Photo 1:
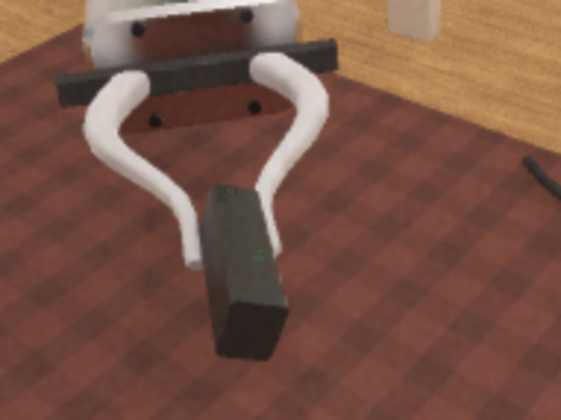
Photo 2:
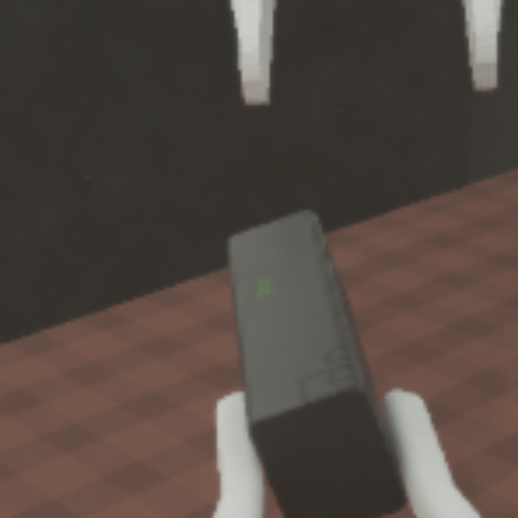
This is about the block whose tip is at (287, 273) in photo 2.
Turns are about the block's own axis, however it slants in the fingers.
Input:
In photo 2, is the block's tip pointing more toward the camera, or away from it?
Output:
away
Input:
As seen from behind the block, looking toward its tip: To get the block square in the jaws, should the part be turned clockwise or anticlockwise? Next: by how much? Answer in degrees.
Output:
clockwise, 21°
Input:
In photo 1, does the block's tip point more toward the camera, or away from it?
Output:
toward
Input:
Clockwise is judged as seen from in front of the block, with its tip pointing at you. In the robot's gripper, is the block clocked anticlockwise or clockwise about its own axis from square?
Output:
clockwise
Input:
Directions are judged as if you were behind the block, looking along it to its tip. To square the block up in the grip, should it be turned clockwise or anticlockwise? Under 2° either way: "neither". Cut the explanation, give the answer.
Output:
clockwise
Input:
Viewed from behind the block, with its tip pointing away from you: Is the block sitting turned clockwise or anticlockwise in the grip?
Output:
anticlockwise
